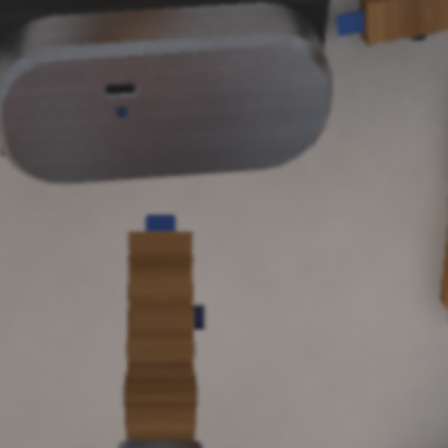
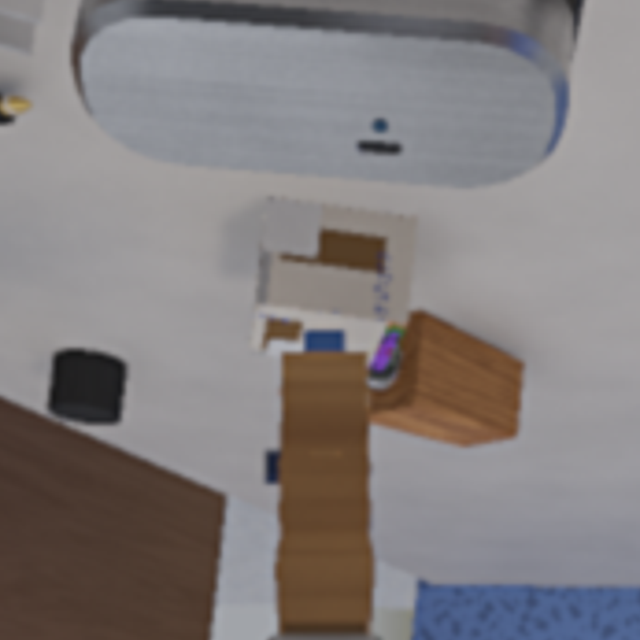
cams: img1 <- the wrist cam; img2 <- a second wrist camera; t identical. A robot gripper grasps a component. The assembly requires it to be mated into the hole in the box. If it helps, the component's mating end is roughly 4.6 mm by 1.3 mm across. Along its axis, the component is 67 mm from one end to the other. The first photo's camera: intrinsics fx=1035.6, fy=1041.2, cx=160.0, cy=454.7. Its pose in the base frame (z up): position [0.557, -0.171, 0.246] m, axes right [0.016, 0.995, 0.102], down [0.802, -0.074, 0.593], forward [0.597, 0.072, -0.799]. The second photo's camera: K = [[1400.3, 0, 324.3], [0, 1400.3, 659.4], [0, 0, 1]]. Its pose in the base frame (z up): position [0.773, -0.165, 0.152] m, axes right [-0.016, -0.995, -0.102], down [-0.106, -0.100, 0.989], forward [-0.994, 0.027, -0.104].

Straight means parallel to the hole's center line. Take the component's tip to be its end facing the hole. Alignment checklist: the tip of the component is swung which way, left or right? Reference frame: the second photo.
left
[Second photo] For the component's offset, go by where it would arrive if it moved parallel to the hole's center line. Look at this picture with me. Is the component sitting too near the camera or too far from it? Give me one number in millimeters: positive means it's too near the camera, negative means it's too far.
+3.4 mm
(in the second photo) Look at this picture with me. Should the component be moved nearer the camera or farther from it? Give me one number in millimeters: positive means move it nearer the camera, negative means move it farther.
-3.4 mm
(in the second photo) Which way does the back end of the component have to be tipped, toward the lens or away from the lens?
Away from the lens
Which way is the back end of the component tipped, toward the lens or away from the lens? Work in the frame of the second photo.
Toward the lens
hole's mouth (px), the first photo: (120, 90)
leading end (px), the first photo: (160, 217)
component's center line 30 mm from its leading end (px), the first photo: (160, 384)
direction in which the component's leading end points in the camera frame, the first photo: [0.00, -0.87, 0.50]
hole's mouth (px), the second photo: (379, 148)
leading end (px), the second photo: (324, 333)
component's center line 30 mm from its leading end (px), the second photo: (324, 558)
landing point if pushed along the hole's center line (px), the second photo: (351, 124)
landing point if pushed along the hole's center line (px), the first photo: (141, 108)
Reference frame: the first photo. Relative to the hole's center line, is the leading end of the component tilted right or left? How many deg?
right, 7°
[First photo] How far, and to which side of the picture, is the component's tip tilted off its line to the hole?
7° to the right
